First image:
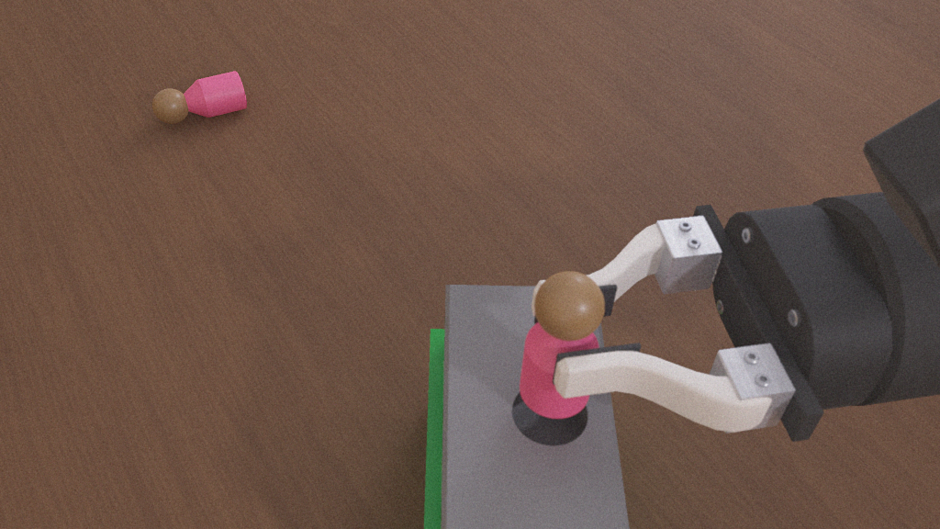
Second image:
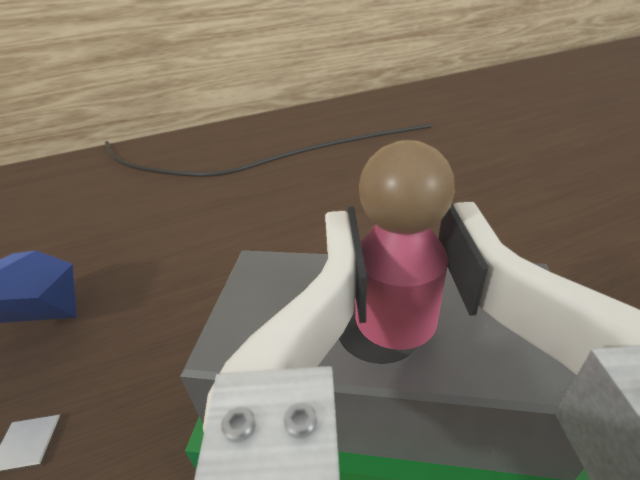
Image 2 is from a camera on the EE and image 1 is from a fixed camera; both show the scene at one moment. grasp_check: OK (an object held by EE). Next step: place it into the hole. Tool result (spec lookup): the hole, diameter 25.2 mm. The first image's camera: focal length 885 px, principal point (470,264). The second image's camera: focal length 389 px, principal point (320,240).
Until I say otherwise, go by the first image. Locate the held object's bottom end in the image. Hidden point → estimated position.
(554,389)
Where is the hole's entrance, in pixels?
(549,412)
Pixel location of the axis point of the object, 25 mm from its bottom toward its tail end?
(562,342)
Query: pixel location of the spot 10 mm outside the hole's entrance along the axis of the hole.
(553,395)
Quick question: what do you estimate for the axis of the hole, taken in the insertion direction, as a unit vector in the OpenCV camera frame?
[-0.04, 0.68, 0.73]
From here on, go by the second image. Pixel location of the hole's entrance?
(378,327)
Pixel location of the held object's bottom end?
(395,317)
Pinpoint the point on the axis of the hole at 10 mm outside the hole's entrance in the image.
(379,304)
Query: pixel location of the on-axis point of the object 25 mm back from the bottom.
(400,249)
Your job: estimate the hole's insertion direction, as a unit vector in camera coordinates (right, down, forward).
[0.07, 0.80, 0.60]
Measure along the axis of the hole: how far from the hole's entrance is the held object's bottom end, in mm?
6.3 mm
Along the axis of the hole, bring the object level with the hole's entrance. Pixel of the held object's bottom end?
(394,331)
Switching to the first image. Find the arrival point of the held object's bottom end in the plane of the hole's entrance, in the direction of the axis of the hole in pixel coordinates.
(552,400)
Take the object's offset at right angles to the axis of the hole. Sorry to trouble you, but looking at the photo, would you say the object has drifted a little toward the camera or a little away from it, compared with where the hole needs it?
away
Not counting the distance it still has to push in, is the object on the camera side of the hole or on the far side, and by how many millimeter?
On the far side, 4.8 mm.
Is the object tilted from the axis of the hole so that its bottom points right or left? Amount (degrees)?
0°
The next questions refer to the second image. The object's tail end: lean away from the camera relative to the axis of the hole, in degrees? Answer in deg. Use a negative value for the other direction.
0
